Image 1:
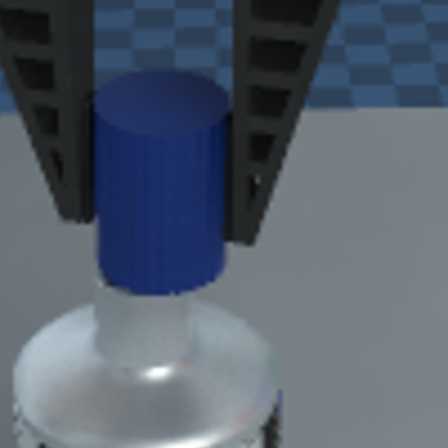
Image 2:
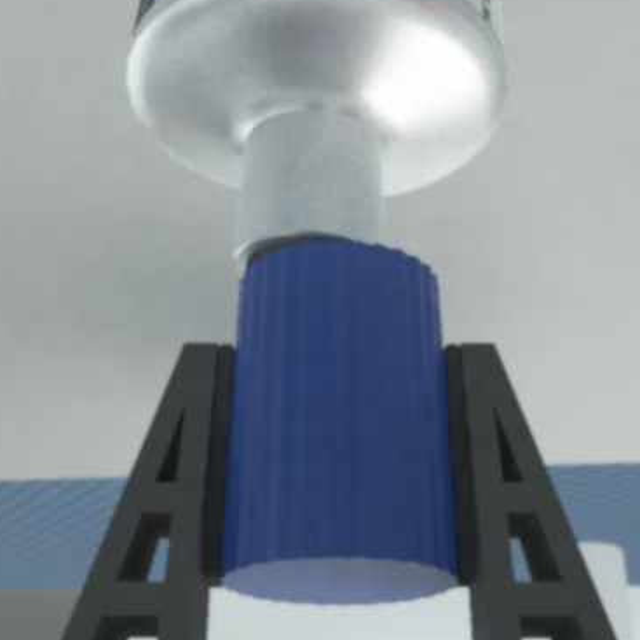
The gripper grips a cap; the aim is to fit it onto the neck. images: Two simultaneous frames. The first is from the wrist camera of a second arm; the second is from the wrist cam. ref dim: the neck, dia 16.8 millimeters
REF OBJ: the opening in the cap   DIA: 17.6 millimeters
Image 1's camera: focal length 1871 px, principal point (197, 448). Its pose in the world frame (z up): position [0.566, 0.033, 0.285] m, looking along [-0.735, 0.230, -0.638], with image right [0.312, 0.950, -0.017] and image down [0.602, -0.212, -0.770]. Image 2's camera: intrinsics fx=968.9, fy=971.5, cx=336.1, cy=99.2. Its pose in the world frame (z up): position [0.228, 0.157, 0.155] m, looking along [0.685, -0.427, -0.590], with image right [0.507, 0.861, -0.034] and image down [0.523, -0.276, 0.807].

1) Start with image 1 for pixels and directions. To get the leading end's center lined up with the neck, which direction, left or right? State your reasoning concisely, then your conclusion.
Leading end at (161, 258), neck at (141, 265)
Gap along the axis ≈ 2.0 mm
Pushed straight on, it lands at (161, 268)
Its miss has a component of 20.6 px right
Scale that way ≈ 5.9 px/mm
Offset = 20.6 / 5.9 = 3.5 mm
Final answer: Left

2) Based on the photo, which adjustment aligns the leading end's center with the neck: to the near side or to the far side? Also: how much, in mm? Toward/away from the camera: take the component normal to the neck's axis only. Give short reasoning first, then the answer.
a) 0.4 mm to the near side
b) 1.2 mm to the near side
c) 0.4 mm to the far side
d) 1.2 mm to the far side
Image 1: leading end at (161, 258), neck at (141, 265)
Image 2: leading end at (339, 288), neck at (306, 269)
Let g be the gap along the axis, d the offset away from image 1's camera, and s the offset to the right in image 1
s ≈ 3.5 mm
In image 1 it looks 1.0 mm out along the axis: 0.83 g + 0.56 d = 1.0
In image 2 it looks 1.9 mm out along the axis: 0.9 g - 0.42 d - 0.13 s = 1.9
Solving: g = 2.0 mm, d = -1.2 mm
Final answer: d

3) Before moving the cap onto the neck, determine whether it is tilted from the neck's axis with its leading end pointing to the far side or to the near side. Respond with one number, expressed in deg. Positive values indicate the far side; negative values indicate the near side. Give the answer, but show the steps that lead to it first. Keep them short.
If it were straight, the cap would be seen about 56° from end-on
It's seen about 56° from end-on
Its rear end leans 56 - 56 = 0°
Final answer: 0

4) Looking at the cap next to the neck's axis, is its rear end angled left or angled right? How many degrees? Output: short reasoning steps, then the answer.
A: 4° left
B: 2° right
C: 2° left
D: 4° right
Leading end at (161, 258)
20 mm back along its center line: (162, 155)
If it were straight, that would be at (157, 155)
The difference has a component of 4.3 px right
At about 6.18 px/mm, that's 4.3 / 6.18 = 0.7 mm
Its rear end leans asin(0.7 / 20) = 2° that way, so its leading end points left
Final answer: B

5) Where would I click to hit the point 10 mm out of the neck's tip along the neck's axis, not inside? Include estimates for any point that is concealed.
(138, 215)

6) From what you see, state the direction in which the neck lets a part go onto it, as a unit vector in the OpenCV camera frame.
[0.02, 0.77, 0.64]

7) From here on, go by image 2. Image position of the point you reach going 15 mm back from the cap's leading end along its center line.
(339, 423)

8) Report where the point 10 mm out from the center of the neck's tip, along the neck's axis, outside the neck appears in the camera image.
(302, 355)

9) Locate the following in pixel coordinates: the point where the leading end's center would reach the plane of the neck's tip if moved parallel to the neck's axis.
(339, 271)
